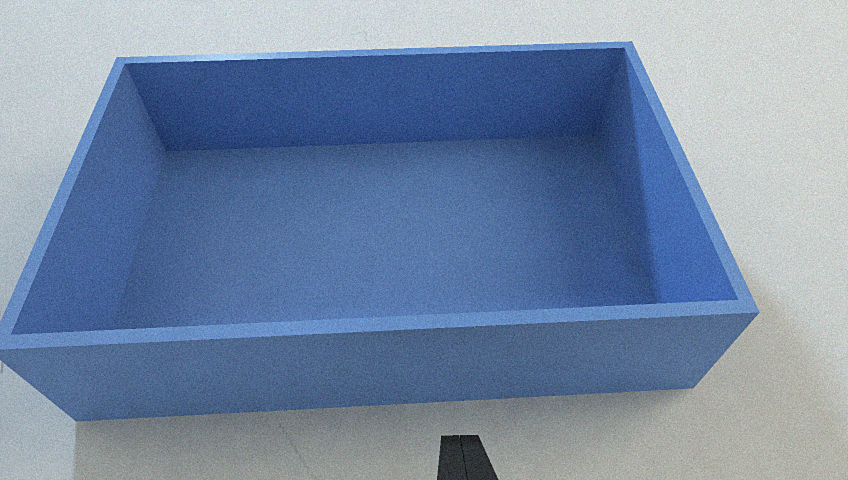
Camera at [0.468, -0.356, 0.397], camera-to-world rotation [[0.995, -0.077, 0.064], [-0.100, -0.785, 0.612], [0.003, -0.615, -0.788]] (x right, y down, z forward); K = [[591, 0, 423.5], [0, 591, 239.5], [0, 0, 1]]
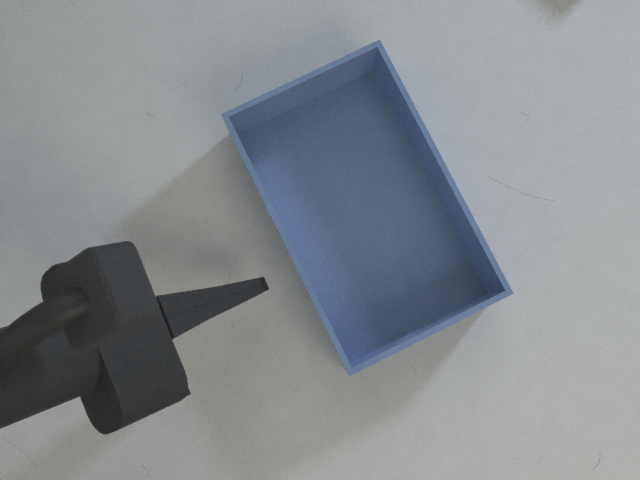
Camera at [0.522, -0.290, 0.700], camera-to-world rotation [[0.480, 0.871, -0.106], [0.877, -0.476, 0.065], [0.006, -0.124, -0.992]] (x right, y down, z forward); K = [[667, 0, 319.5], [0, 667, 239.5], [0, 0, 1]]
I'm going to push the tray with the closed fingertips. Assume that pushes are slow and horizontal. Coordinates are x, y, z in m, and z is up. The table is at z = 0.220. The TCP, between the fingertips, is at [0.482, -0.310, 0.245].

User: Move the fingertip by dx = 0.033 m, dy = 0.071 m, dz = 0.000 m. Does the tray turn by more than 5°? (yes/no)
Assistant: yes

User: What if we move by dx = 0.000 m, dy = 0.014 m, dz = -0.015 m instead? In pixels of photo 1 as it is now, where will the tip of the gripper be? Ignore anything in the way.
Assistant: [449, 429]
